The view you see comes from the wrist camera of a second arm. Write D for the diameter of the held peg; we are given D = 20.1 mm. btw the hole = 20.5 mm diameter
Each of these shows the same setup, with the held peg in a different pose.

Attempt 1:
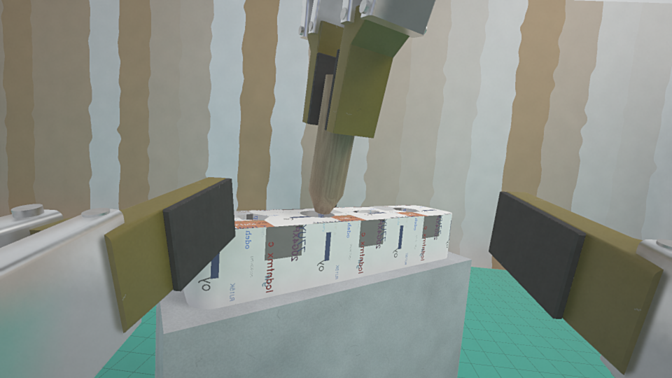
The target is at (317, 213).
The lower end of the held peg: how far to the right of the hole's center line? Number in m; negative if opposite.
+0.0029
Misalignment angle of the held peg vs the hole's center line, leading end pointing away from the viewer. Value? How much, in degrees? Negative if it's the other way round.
+11
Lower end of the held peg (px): (322, 211)
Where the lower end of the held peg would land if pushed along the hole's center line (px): (322, 214)
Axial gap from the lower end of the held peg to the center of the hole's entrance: 0.0021 m

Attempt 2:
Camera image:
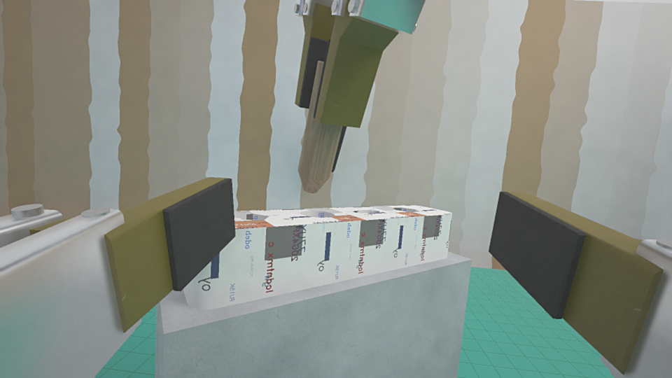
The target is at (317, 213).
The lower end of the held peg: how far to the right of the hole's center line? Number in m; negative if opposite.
-0.0051
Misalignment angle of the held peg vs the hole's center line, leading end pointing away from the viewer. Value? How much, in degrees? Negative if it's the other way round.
+20
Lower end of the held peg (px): (310, 189)
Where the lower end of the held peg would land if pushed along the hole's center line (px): (309, 209)
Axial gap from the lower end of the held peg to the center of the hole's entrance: 0.0126 m

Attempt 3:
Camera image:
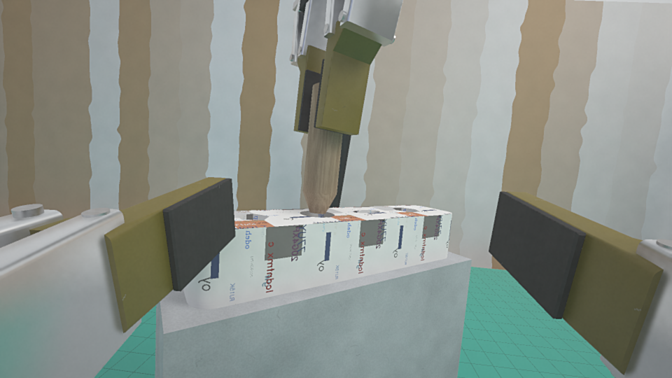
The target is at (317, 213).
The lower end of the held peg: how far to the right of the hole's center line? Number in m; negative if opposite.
+0.0001
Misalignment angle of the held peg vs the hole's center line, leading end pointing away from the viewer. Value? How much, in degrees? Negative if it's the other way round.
-5
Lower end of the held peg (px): (317, 212)
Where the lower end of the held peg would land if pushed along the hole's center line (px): (317, 213)
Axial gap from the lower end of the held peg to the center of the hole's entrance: 0.0006 m

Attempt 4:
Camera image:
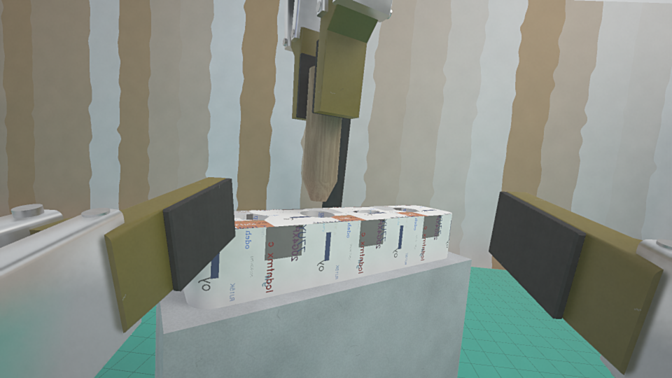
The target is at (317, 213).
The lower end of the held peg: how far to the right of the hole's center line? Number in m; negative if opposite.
0.0000
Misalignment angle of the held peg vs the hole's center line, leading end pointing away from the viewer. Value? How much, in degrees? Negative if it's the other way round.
0
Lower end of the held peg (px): (318, 200)
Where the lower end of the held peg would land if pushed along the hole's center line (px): (317, 213)
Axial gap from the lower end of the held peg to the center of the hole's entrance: 0.0079 m

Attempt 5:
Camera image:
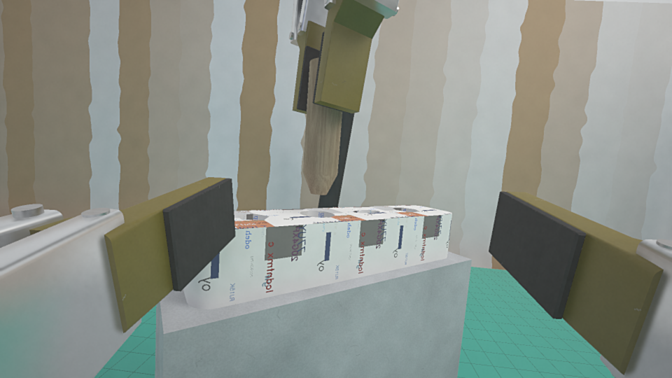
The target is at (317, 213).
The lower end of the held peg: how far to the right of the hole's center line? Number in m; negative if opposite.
-0.0001
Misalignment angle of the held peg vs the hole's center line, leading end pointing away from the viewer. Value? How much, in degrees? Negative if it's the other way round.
0
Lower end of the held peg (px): (318, 193)
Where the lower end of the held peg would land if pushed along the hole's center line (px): (317, 213)
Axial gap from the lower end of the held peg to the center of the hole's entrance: 0.0118 m

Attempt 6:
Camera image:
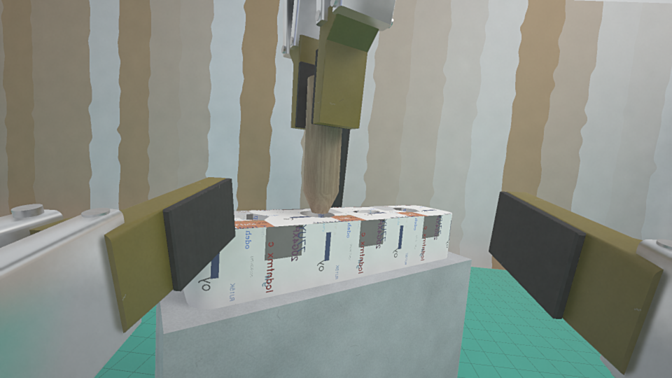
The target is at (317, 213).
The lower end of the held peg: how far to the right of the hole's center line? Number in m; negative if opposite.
+0.0013
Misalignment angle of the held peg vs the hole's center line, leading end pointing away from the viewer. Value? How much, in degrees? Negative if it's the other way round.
-1
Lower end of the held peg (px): (319, 212)
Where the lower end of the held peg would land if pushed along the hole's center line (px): (319, 215)
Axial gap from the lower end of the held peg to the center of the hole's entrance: 0.0019 m

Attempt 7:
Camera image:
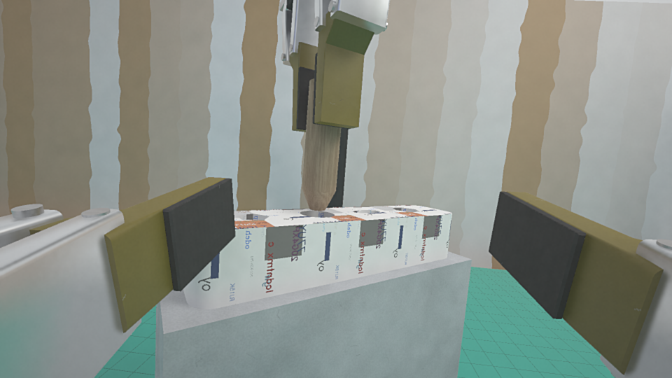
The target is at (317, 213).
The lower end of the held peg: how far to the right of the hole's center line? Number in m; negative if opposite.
-0.0002
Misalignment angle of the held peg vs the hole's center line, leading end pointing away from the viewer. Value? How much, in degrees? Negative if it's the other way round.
0
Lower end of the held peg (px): (317, 209)
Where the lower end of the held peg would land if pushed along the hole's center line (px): (317, 213)
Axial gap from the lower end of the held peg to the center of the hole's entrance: 0.0022 m

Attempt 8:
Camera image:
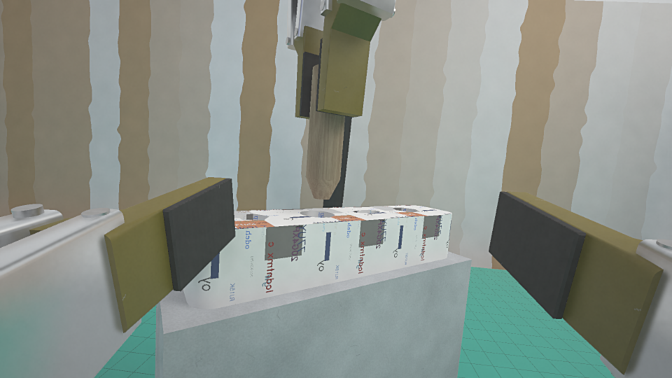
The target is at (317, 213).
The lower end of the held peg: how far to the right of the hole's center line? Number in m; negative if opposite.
+0.0018
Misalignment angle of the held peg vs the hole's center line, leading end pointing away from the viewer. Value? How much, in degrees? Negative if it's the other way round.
0
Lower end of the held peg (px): (321, 198)
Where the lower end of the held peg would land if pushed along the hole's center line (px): (320, 213)
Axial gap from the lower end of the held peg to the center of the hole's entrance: 0.0092 m
